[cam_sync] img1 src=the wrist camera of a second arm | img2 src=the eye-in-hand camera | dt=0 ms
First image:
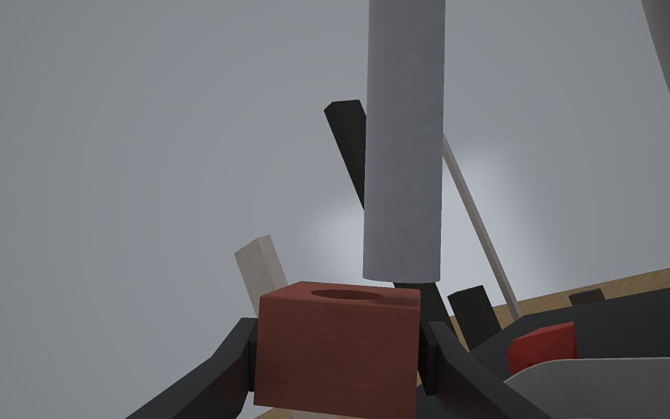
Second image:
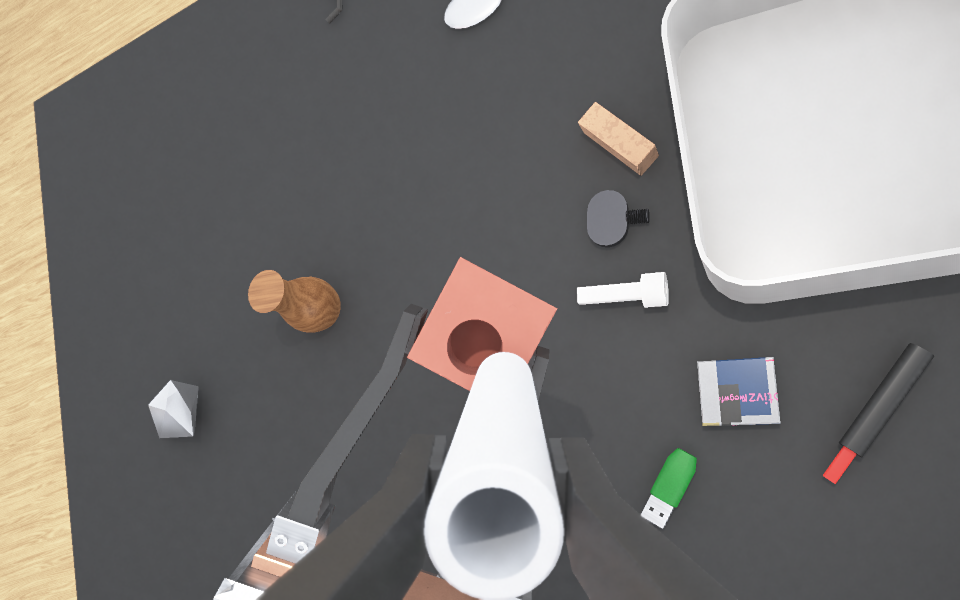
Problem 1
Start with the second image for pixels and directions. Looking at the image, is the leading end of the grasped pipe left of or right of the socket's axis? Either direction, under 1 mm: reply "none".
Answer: right
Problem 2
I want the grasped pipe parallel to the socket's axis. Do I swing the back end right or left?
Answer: right
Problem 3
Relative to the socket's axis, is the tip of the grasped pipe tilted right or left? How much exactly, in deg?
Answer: 2° right
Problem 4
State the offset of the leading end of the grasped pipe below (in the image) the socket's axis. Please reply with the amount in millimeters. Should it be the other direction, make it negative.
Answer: 10.2
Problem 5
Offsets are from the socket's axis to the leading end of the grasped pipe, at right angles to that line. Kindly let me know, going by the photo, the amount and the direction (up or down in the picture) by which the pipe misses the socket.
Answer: Down, 10.2 mm
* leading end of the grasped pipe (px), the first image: [400, 278]
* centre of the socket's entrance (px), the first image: [347, 294]
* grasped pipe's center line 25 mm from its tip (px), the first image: [403, 174]
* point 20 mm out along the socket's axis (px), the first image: [351, 215]
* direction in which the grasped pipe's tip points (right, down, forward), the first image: [-0.03, 1.00, -0.03]
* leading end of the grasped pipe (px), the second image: [504, 380]
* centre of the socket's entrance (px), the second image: [474, 347]
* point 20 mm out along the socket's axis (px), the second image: [473, 353]
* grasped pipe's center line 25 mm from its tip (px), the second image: [503, 392]
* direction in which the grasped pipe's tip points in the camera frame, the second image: [0.04, -0.04, 1.00]
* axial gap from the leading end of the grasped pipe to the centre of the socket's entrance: 5.3 mm
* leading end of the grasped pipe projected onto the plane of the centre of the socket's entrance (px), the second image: [503, 377]
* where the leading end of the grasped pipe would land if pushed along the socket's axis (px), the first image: [399, 300]
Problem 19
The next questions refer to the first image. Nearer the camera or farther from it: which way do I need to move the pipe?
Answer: Farther from it.
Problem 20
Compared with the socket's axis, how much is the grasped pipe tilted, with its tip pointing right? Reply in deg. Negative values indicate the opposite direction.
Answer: 2
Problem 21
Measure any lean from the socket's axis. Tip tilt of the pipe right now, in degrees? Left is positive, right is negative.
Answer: -2°
